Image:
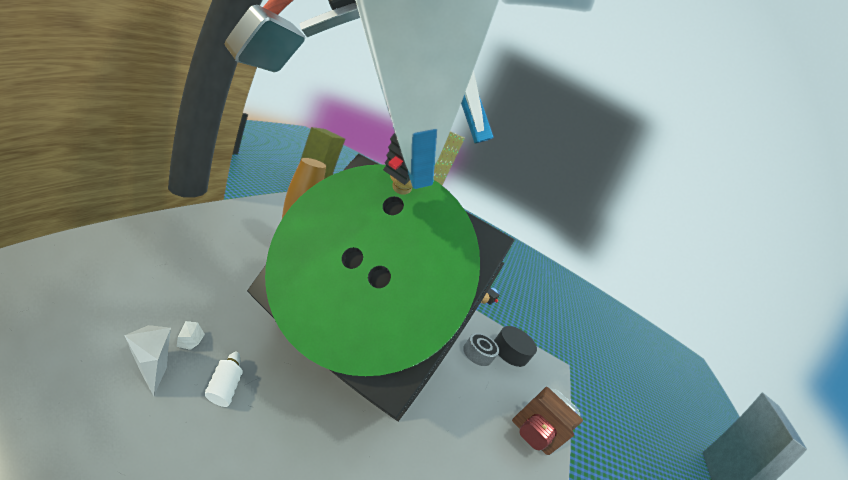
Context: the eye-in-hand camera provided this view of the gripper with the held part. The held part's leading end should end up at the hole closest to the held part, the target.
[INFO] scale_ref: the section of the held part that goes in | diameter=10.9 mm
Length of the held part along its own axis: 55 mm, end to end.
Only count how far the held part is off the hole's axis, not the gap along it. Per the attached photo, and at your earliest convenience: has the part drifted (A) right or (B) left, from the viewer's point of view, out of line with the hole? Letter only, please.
A
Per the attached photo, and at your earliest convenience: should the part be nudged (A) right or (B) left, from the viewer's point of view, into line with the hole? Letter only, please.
B
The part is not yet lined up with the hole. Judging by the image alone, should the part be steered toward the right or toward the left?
Toward the left
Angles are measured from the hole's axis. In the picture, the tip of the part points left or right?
left
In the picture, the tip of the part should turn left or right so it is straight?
right
